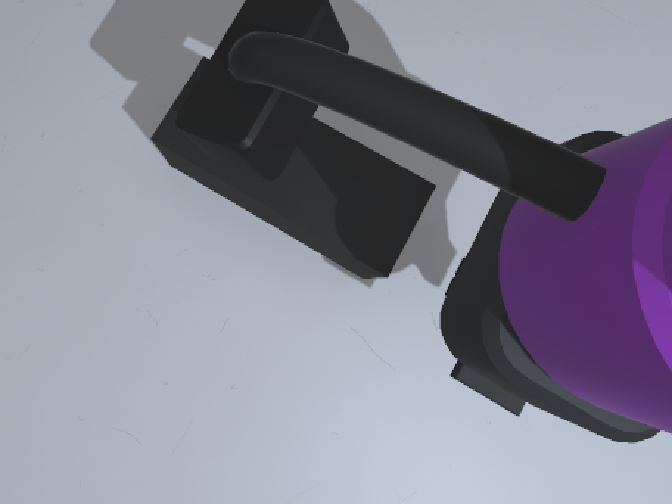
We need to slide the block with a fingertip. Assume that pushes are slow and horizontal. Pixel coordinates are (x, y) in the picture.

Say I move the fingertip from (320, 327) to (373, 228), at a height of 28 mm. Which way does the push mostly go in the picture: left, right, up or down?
up

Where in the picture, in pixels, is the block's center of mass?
(288, 174)

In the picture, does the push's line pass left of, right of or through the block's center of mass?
Right of it

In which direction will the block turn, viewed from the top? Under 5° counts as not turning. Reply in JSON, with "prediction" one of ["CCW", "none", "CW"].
{"prediction": "CCW"}
